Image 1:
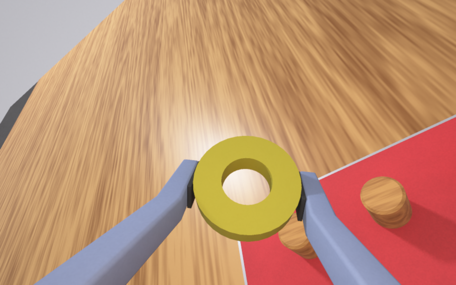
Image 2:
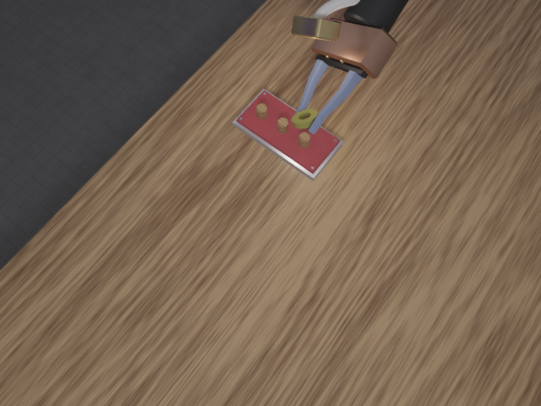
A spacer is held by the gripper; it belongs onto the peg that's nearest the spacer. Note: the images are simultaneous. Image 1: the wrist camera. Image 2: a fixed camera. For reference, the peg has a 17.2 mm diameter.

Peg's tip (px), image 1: [293, 229]
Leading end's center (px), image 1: [246, 190]
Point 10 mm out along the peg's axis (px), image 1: [284, 222]
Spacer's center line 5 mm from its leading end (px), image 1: [246, 184]
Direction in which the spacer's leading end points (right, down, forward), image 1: [0.01, 0.54, 0.84]
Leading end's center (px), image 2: [306, 121]
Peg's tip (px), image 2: [304, 136]
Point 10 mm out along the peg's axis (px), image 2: [305, 133]
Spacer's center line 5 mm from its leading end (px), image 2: [305, 118]
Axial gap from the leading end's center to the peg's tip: 43 mm
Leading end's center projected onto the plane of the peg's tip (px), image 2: [304, 137]
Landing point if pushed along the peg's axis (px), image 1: [293, 227]
